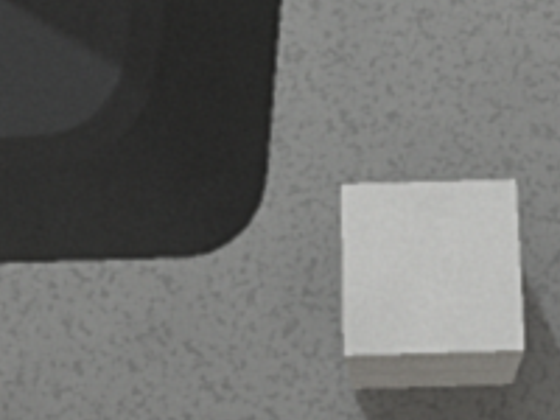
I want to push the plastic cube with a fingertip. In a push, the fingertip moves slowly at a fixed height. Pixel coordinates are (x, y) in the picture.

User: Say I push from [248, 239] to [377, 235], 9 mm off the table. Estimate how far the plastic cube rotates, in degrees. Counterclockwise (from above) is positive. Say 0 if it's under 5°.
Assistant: -17
